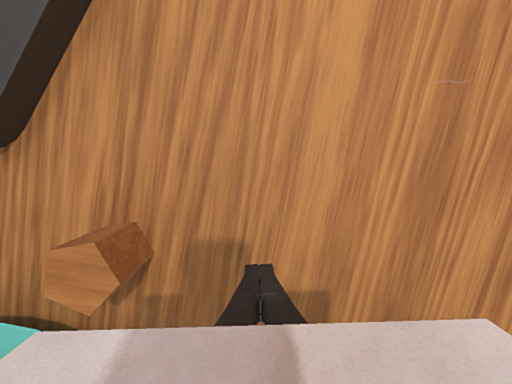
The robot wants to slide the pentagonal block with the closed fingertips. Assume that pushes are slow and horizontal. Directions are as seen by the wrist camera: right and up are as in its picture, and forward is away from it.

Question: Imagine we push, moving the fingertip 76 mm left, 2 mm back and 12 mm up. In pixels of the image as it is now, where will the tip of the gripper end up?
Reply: (127, 255)

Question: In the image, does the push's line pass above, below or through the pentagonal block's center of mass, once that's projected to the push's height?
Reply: Through it

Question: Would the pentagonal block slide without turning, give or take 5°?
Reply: Yes

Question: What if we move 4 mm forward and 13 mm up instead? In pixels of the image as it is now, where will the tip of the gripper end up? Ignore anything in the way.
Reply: (260, 252)

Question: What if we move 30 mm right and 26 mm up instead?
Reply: (310, 231)
